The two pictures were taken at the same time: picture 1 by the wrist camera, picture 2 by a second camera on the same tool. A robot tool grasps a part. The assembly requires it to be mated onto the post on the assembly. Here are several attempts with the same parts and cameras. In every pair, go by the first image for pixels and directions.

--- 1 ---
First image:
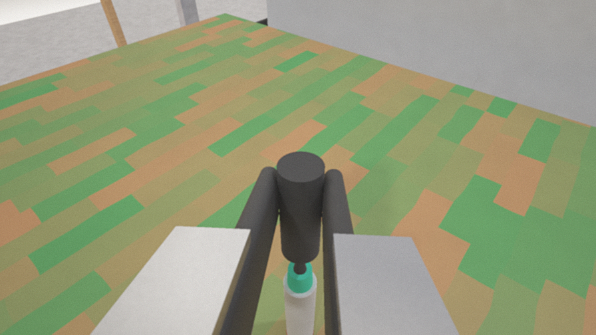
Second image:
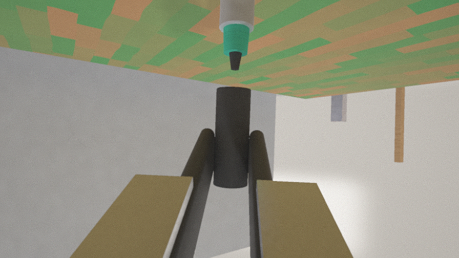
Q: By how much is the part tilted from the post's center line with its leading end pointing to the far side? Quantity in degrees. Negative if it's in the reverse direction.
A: -3
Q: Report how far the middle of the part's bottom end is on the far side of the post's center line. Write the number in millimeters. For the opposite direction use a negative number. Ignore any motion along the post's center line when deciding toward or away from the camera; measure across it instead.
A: 0
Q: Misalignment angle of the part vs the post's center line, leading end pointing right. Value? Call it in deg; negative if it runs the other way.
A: 0

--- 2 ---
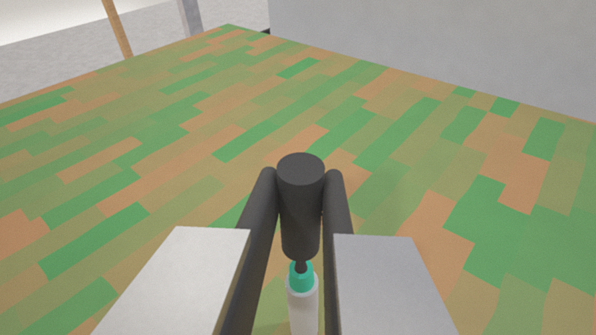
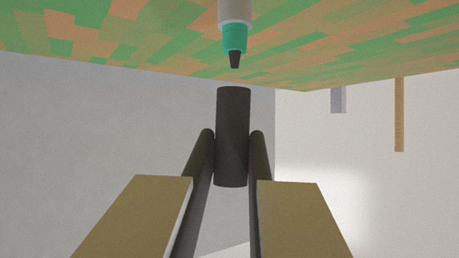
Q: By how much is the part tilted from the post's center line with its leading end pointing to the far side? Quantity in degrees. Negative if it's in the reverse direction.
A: +1
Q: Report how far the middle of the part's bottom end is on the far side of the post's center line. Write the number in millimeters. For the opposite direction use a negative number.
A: 0
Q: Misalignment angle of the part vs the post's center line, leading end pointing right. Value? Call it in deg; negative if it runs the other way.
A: -2

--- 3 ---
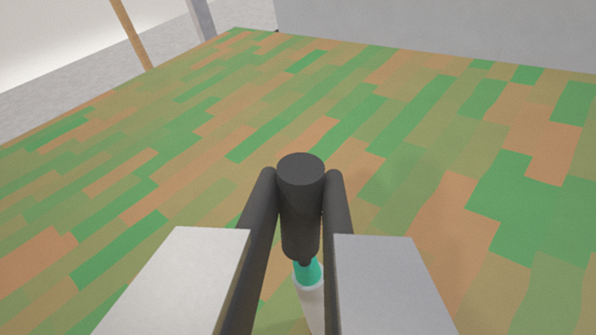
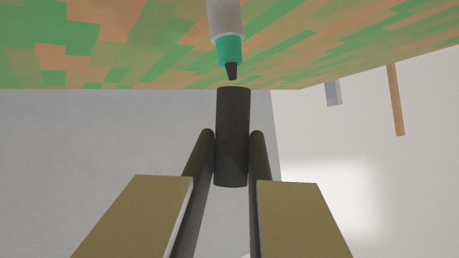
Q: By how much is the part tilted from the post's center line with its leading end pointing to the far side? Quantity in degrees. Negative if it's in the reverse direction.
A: +3
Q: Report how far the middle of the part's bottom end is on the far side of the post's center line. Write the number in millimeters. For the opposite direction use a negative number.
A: 0
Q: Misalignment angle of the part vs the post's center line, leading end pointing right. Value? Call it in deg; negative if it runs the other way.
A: -9

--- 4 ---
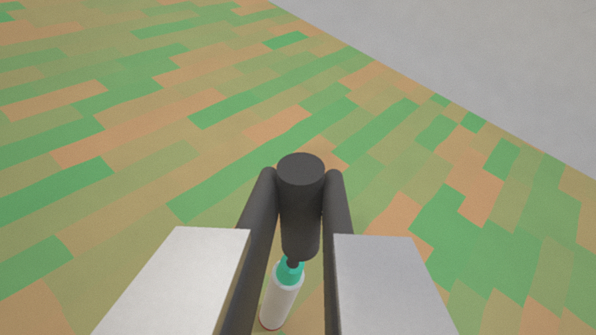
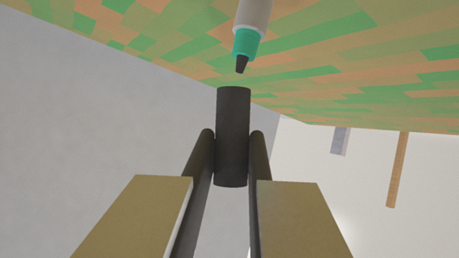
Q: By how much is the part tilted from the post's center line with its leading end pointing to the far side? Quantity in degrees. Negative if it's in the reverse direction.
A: 0
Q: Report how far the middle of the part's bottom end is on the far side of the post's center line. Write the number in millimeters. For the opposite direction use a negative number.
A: 0
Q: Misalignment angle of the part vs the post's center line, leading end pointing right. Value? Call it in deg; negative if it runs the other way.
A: +12

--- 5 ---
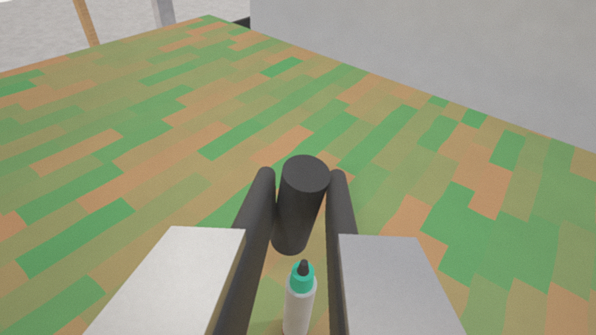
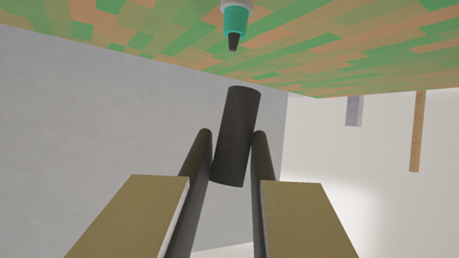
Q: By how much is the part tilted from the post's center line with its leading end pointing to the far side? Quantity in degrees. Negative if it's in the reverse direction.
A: +6
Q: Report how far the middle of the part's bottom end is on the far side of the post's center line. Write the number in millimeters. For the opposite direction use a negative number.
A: -2
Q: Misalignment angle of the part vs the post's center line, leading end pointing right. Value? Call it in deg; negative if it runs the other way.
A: -6

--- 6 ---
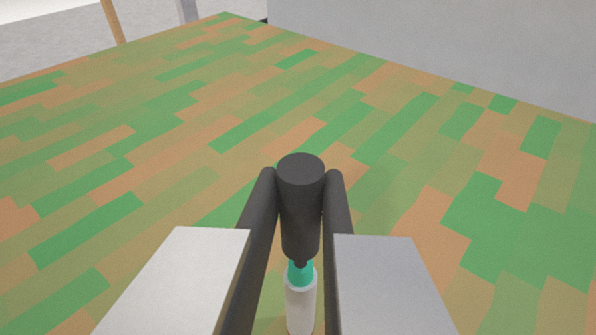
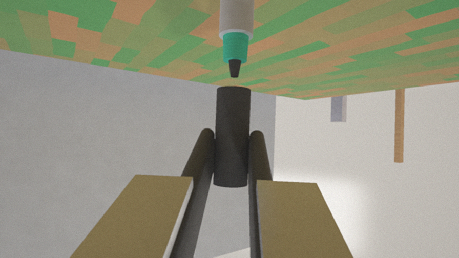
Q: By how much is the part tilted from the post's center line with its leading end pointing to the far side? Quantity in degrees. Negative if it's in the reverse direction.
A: 0
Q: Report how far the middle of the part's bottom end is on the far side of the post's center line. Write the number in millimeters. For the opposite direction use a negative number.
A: 0
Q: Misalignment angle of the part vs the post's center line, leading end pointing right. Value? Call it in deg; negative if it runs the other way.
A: 0
